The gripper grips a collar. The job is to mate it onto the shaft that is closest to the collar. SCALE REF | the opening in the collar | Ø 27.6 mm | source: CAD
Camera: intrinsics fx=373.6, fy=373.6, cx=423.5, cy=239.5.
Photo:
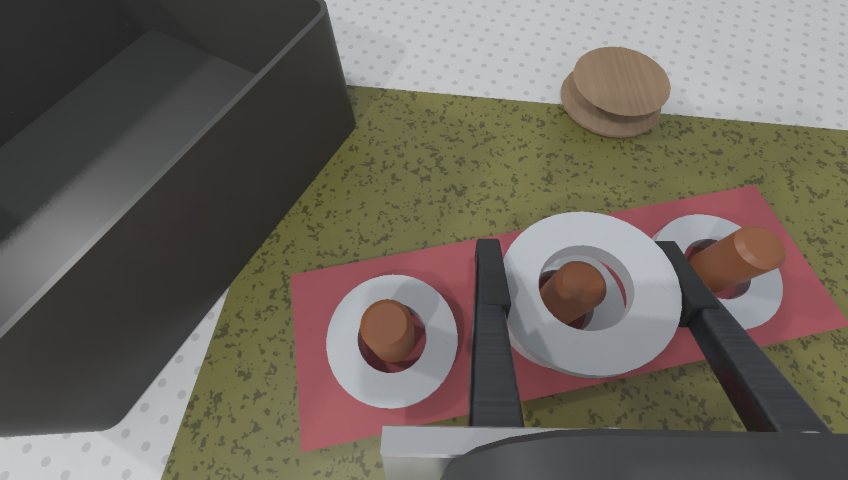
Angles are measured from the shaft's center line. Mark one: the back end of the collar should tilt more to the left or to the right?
right
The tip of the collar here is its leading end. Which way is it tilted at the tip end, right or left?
right
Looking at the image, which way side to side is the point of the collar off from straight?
Right
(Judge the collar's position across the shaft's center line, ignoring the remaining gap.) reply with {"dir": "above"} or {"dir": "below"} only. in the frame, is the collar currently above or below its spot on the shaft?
{"dir": "below"}
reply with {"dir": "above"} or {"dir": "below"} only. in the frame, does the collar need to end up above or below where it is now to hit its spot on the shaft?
{"dir": "above"}
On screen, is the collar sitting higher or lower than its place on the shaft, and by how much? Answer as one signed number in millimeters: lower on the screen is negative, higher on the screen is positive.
-6.4 mm
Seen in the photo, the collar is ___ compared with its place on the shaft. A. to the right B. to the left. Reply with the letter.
B
